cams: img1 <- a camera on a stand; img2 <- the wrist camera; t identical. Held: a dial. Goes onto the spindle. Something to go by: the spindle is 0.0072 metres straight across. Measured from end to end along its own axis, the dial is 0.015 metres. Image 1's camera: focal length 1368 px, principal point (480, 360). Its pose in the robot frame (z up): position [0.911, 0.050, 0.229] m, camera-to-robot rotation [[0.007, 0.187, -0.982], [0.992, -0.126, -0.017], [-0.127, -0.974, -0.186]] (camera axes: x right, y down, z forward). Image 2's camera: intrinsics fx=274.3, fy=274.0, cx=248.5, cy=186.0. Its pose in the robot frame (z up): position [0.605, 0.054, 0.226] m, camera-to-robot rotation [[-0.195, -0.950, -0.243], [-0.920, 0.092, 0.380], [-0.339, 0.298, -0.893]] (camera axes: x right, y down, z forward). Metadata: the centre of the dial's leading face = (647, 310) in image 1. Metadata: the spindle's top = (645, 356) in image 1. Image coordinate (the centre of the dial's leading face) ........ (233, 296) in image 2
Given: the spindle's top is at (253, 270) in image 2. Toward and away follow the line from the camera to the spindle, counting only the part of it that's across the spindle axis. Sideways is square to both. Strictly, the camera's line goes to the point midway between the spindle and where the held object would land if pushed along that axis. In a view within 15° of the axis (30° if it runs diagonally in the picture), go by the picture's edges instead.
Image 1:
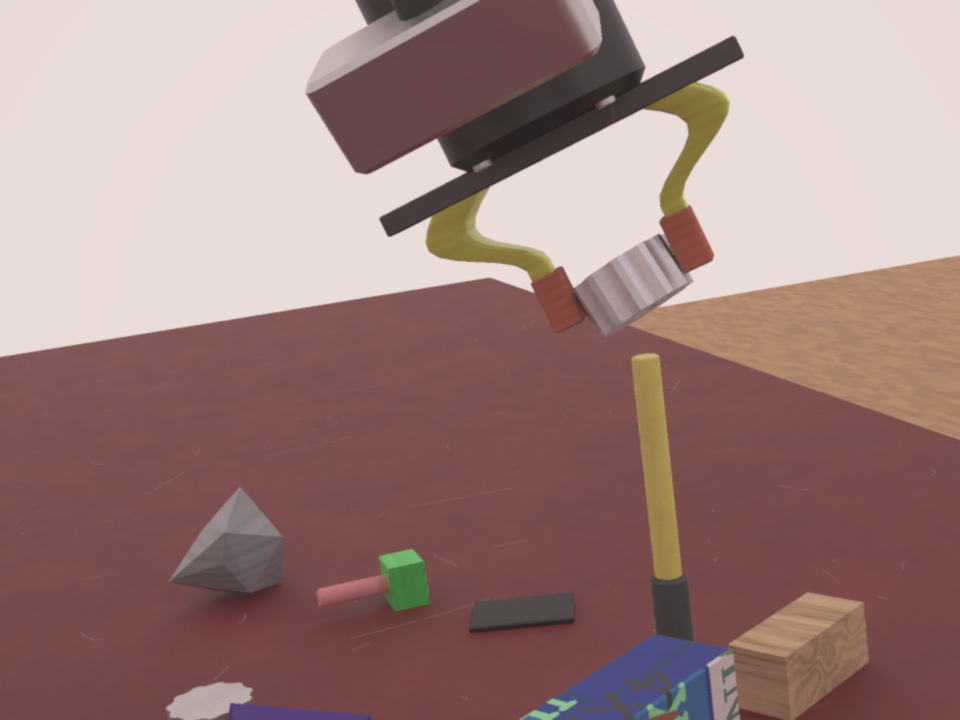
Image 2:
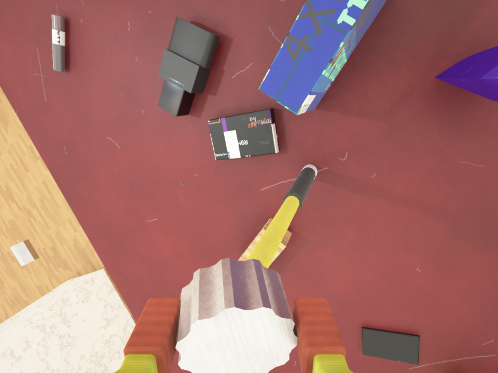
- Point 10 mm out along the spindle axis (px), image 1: (641, 318)
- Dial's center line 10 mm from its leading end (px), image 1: (626, 277)
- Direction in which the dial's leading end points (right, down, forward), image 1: [0.53, 0.85, -0.09]
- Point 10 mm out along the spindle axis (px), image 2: (242, 291)
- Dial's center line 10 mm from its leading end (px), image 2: (237, 330)
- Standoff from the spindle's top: 12.0 mm
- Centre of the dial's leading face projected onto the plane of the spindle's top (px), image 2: (248, 271)
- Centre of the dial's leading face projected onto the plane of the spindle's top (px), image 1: (652, 354)

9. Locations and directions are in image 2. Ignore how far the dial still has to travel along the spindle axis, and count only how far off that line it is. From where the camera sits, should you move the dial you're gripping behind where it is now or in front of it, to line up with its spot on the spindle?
In front

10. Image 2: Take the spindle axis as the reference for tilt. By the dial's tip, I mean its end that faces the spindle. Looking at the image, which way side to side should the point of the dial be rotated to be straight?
Right

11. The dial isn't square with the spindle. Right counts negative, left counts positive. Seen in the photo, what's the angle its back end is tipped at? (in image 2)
-29.1°

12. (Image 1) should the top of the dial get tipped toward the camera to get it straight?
yes
